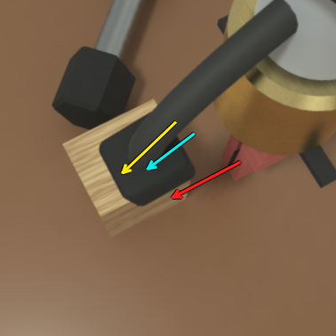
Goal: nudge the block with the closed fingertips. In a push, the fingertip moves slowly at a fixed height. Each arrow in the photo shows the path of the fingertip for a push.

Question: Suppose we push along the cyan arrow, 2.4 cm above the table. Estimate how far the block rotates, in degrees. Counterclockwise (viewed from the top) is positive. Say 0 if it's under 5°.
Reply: 0
